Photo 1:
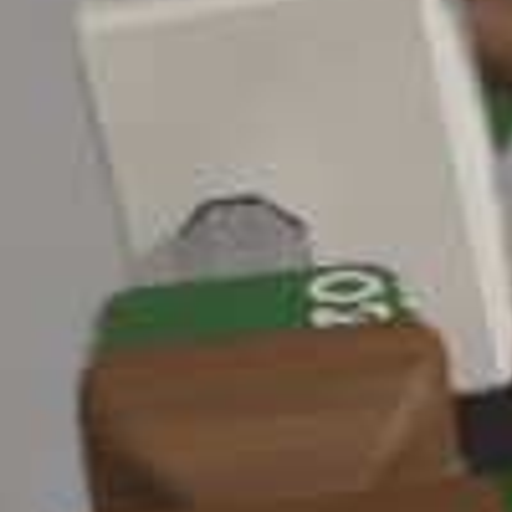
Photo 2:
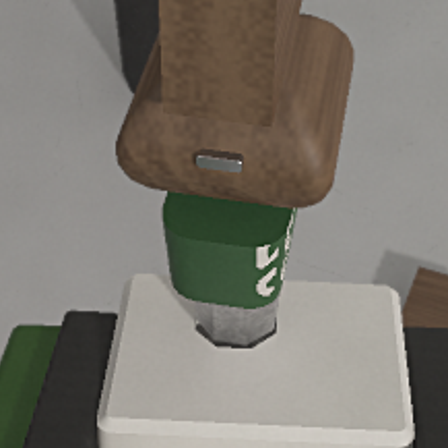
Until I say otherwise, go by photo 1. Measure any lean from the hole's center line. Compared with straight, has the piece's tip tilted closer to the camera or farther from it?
Farther from the camera.
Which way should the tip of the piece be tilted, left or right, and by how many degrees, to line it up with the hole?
Right, 9 degrees
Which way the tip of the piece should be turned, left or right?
It should be turned to the right.
